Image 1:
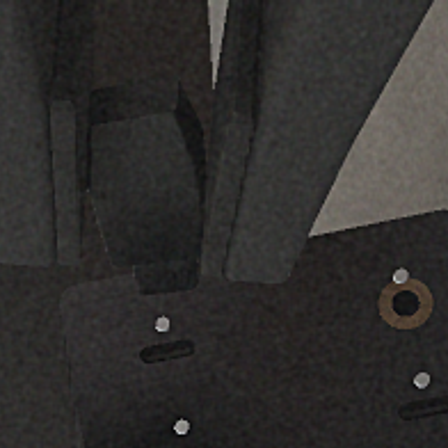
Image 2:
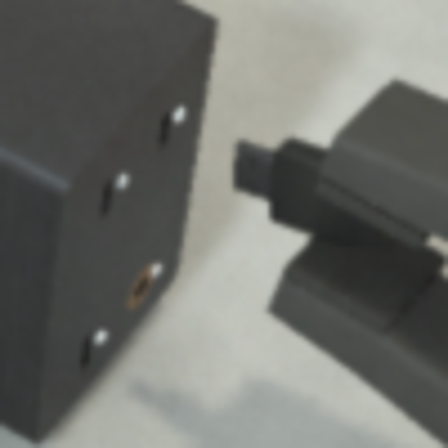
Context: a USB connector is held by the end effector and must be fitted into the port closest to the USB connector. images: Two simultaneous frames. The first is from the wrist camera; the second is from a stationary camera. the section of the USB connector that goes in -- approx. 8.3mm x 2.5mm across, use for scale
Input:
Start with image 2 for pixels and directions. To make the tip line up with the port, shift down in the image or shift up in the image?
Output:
Down

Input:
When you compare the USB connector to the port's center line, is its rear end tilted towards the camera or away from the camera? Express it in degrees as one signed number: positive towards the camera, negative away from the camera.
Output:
+8

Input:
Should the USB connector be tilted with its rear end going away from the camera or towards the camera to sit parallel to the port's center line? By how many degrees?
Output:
Away, 8°

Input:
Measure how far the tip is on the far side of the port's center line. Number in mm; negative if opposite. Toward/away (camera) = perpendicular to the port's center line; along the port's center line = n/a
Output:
0.0

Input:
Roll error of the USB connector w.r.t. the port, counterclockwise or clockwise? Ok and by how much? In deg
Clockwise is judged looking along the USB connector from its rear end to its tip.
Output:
Clockwise, 14°
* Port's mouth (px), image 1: [167, 351]
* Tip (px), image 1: [168, 285]
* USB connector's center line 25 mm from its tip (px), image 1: [132, 100]
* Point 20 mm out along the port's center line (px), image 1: [175, 238]
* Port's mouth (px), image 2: [164, 132]
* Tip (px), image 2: [236, 164]
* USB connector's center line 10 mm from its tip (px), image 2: [296, 184]
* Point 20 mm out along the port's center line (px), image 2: [280, 192]
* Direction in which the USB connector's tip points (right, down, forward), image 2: [-0.86, -0.29, 0.43]
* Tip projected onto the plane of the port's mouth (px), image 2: [166, 128]
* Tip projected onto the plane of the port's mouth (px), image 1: [164, 348]
